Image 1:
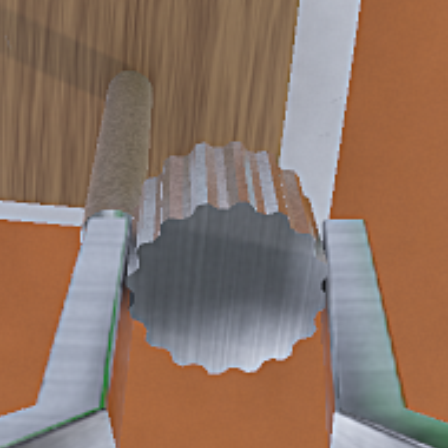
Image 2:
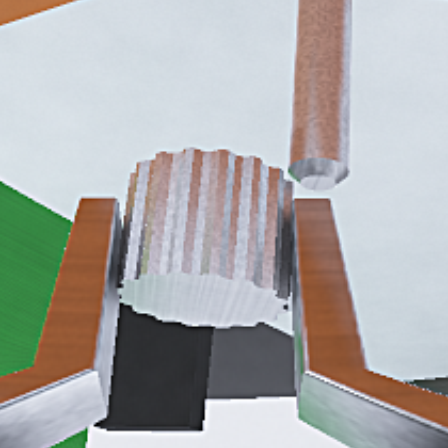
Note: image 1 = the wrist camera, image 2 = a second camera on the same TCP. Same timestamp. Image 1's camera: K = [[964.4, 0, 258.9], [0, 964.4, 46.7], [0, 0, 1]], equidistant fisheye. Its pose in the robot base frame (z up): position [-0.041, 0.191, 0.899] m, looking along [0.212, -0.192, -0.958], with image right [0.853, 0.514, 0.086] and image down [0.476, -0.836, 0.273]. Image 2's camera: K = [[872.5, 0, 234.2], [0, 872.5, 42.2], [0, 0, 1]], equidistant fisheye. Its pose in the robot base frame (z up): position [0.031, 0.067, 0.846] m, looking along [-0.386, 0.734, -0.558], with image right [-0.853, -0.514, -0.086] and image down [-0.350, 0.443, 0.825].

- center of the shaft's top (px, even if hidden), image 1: (111, 244)
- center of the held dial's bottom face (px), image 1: (222, 223)
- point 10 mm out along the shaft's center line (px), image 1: (106, 289)
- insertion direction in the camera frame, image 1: [-0.09, -0.27, 0.96]
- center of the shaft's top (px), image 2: (318, 183)
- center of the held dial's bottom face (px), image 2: (212, 187)
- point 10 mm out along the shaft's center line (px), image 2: (314, 263)
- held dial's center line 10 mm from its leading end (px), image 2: (205, 264)
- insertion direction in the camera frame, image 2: [0.09, -0.83, 0.56]
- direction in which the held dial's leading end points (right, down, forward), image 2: [0.07, -0.82, 0.57]
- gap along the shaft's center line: 0.4 mm
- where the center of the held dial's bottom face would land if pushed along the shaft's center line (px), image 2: (212, 184)
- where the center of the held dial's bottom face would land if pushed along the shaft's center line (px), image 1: (222, 222)

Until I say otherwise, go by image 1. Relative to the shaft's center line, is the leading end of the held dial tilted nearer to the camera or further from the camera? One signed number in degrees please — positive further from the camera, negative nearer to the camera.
-1.1

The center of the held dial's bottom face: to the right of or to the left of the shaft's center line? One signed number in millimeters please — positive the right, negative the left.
+12.4

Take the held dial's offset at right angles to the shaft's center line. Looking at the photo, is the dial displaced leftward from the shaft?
No

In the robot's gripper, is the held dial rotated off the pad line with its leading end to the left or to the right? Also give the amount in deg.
4.2° left

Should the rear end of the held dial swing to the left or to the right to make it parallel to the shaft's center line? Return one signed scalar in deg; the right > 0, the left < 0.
+0.7

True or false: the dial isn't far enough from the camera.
True

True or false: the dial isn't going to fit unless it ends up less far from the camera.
False
